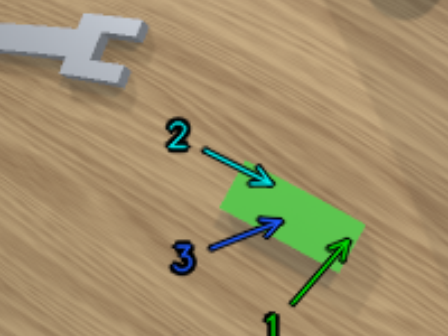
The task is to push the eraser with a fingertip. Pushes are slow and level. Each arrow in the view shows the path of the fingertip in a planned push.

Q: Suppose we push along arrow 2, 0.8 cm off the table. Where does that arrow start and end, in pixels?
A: From [204, 150] to [270, 183]

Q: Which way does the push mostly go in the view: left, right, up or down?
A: right

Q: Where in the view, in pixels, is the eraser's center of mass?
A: [293, 216]

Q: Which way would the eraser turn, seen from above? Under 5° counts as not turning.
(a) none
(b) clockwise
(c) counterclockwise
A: b
